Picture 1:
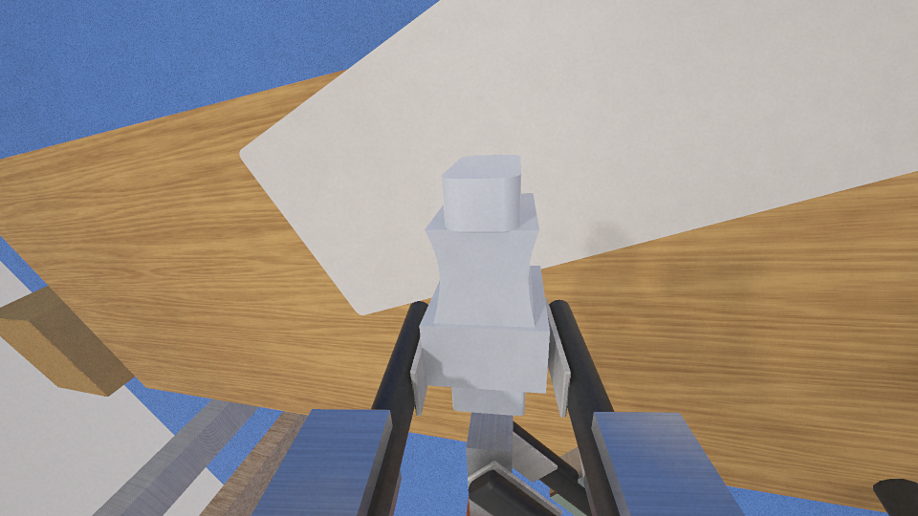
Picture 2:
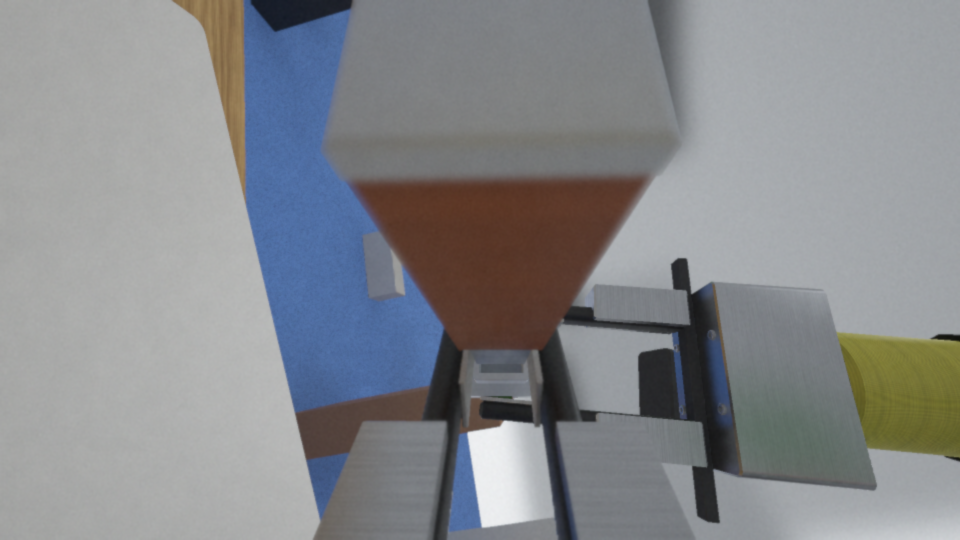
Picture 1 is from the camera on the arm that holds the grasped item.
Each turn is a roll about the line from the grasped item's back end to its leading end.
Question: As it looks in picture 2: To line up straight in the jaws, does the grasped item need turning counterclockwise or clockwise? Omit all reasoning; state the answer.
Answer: clockwise

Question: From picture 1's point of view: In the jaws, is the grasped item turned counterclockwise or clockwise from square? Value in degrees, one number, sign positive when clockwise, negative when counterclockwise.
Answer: 4.9

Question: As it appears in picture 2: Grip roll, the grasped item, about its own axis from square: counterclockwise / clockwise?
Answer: counterclockwise

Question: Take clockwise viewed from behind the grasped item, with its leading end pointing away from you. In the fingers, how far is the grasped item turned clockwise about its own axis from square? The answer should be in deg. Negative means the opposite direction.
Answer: 4.9
